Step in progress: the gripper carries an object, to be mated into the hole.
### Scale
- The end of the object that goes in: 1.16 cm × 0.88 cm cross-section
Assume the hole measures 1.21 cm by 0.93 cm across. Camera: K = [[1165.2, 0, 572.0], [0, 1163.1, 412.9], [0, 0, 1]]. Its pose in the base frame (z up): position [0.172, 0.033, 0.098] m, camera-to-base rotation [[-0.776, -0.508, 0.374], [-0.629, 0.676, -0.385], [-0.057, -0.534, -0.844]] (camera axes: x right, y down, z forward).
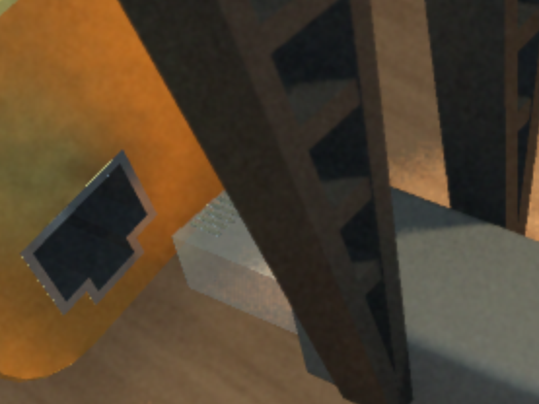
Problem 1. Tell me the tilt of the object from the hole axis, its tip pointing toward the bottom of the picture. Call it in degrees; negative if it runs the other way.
0
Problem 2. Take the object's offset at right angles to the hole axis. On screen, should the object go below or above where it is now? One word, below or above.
below
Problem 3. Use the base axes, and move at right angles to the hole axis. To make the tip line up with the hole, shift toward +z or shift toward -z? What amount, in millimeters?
3.2 mm +z
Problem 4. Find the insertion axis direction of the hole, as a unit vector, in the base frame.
[0.98, 0.19, 0.00]
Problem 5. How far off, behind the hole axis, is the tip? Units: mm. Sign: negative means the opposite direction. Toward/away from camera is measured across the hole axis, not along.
6.5
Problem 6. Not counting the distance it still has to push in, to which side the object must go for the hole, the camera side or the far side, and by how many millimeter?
To the camera side, 6.5 mm.
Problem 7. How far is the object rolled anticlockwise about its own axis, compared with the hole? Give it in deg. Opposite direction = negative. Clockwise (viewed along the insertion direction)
-8
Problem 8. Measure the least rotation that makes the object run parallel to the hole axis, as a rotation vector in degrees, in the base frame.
[0, 0, 0]
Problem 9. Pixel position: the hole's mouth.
(92, 232)
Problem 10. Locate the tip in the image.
(218, 225)
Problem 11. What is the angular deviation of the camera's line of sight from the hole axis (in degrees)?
49
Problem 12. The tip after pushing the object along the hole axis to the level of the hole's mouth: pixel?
(156, 200)
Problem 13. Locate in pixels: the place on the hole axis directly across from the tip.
(156, 259)
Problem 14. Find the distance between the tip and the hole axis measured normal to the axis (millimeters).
8.4
